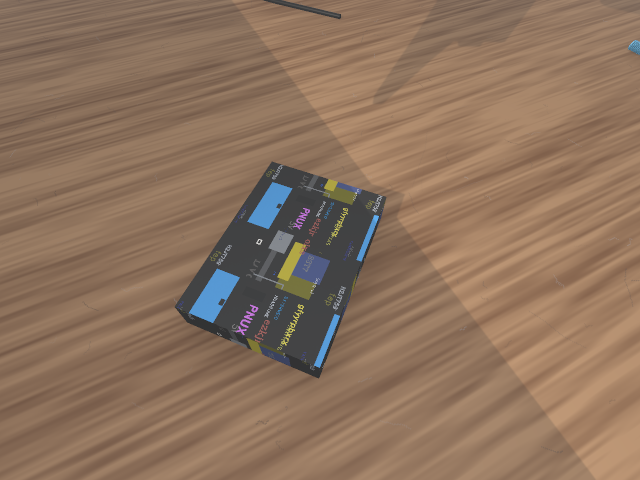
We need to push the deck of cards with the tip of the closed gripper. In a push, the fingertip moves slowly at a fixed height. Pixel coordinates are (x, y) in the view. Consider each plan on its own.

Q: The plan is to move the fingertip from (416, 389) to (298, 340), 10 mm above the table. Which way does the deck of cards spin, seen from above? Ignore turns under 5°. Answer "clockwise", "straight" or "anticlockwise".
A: clockwise

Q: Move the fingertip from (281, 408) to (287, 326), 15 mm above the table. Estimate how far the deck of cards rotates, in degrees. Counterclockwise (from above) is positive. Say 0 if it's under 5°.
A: 0

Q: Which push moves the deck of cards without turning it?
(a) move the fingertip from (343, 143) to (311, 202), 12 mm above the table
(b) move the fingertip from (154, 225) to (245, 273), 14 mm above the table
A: (a)

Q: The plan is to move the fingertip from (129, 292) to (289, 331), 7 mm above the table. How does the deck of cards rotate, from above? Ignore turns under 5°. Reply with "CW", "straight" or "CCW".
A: CCW

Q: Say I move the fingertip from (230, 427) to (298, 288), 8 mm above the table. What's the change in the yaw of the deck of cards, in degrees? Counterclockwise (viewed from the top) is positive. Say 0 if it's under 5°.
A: 9

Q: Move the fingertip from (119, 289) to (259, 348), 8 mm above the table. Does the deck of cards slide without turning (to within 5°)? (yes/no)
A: no

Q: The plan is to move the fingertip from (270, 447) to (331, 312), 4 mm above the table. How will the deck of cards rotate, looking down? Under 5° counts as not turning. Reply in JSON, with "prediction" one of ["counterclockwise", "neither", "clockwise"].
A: {"prediction": "counterclockwise"}

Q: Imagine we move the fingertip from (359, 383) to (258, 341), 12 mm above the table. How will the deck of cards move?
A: It slides, and turns clockwise by about 25° (seen from above).

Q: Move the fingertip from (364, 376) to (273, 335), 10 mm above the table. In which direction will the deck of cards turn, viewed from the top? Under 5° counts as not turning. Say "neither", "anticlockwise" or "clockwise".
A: clockwise

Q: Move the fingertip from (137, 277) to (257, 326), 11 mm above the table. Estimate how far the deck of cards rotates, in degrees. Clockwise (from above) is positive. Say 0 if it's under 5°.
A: -29
